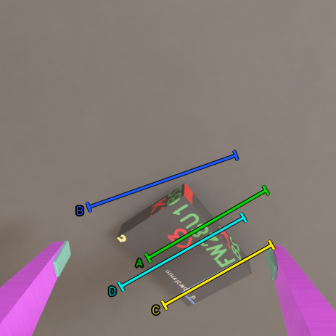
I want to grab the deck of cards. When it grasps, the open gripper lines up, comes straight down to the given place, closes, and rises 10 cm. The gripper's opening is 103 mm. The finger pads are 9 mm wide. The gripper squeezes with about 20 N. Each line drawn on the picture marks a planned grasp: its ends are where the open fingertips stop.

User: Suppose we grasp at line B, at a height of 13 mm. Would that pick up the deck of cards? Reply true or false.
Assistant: false
